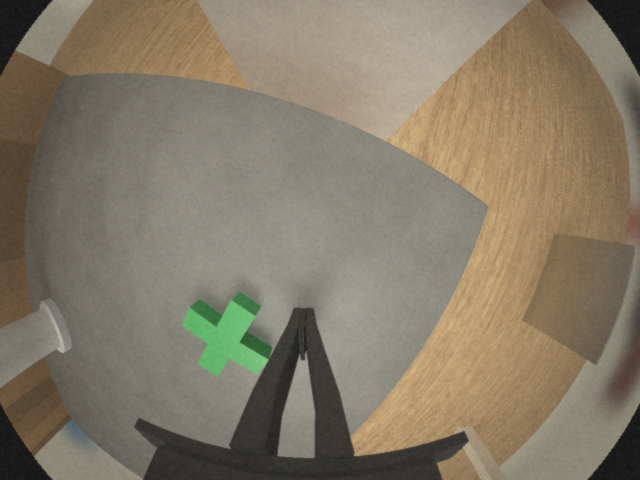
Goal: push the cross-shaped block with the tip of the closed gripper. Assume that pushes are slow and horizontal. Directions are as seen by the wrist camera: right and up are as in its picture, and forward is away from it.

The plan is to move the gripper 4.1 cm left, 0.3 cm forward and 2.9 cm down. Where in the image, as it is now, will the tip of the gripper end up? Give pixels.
(252, 351)

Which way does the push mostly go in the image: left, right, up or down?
left

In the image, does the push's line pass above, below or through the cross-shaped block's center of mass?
Below it

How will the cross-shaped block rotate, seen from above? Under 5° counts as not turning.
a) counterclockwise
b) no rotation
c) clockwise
c

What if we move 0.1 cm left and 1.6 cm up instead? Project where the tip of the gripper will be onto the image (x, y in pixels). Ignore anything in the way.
(302, 299)
